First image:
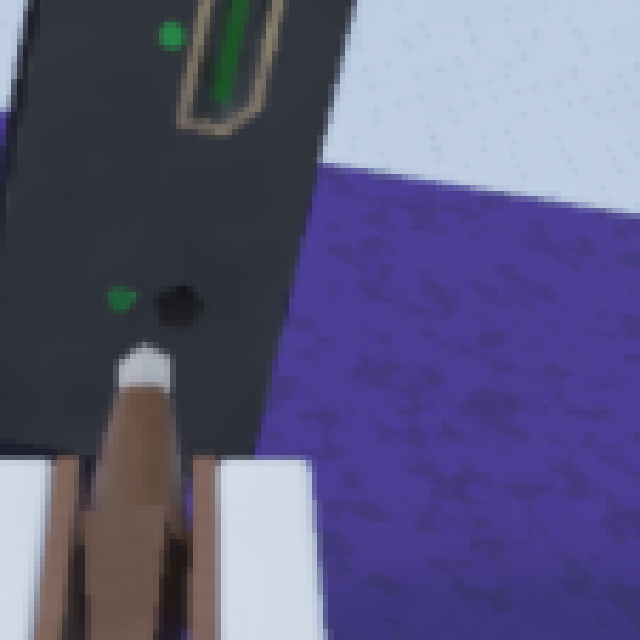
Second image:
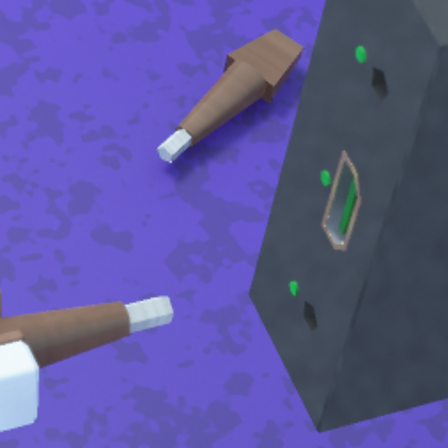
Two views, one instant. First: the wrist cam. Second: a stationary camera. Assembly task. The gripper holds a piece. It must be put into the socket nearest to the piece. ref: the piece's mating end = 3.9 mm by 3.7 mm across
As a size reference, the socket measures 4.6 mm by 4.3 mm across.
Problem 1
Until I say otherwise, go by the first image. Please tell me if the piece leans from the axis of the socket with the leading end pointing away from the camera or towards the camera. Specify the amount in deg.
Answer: 0°

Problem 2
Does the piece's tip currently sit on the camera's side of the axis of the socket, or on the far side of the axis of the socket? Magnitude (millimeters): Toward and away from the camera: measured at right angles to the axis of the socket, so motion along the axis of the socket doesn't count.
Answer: Camera's side, 6 mm

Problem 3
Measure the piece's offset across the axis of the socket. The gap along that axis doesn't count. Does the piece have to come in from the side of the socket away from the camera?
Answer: No

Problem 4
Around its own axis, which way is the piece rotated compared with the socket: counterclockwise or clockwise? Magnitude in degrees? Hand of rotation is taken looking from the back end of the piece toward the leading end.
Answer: Counterclockwise, 16°

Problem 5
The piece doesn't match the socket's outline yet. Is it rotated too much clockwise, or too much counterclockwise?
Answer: It's rotated too much counterclockwise.

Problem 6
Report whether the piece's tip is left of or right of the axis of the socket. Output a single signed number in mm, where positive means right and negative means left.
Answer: -2

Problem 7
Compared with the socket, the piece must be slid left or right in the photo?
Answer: Right
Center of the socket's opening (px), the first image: (179, 307)
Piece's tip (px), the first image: (146, 367)
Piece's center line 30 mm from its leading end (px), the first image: (133, 610)
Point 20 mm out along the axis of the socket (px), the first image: (176, 431)
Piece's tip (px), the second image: (168, 307)
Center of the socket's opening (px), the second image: (310, 316)
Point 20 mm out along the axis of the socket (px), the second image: (178, 349)
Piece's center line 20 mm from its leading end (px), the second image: (30, 342)
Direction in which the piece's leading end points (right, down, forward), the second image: [0.94, -0.20, 0.28]
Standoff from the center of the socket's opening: 21 mm
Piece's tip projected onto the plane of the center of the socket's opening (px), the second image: (307, 273)
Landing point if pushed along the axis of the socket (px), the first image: (153, 242)

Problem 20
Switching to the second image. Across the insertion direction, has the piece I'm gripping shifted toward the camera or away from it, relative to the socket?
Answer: It has shifted toward the camera.

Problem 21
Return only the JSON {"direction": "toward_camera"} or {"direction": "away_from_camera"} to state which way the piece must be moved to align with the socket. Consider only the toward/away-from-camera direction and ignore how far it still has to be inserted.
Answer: {"direction": "away_from_camera"}

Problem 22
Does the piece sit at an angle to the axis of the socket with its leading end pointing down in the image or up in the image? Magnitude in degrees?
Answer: 0°
